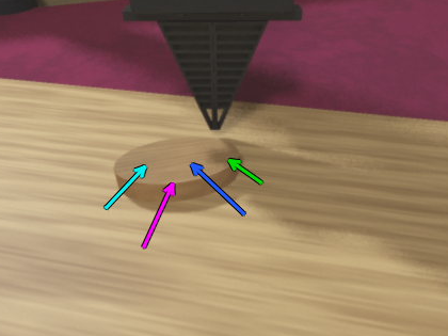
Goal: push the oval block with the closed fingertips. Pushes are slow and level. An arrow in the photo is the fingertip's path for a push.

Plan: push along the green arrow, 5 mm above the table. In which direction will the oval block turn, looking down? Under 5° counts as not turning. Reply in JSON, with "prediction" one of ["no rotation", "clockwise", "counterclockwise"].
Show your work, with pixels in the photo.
The push goes from (261, 182) to (229, 160).
In the photo, it goes mostly left.
The center of mass is at (178, 167).
The push's line passes above the center of mass.
Pushing left, above the center of mass, turns it counterclockwise.
Answer: {"prediction": "counterclockwise"}
